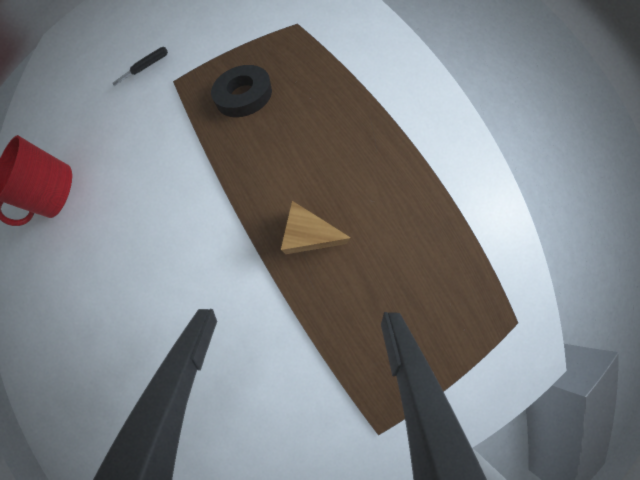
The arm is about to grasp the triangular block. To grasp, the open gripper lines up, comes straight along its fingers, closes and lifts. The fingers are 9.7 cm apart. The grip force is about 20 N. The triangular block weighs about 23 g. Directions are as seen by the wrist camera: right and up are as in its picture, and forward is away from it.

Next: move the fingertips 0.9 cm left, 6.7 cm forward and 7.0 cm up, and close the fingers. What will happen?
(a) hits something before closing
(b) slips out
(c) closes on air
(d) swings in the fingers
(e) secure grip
c

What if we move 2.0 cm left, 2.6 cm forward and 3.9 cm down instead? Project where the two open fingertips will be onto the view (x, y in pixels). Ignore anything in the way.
(207, 353) and (342, 360)

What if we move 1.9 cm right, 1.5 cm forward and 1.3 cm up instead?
(250, 290) and (405, 290)

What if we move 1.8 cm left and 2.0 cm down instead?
(192, 343) and (350, 351)

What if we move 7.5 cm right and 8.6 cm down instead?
(340, 434) and (468, 415)
